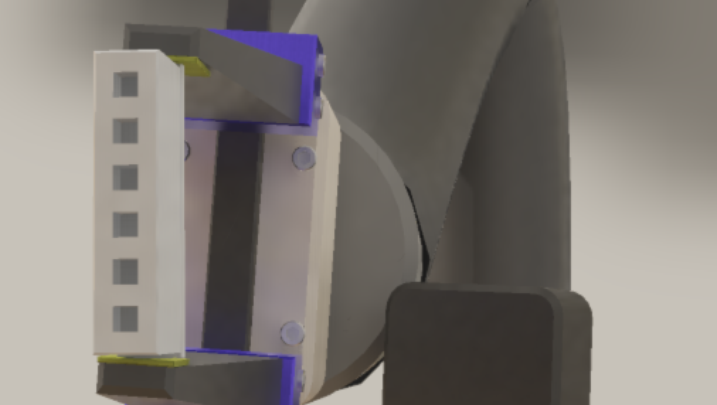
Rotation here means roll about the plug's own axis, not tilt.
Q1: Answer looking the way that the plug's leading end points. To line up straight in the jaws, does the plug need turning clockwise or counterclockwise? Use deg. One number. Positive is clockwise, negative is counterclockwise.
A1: -4

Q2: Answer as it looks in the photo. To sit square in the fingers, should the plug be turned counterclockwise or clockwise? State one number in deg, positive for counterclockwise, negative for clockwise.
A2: -4
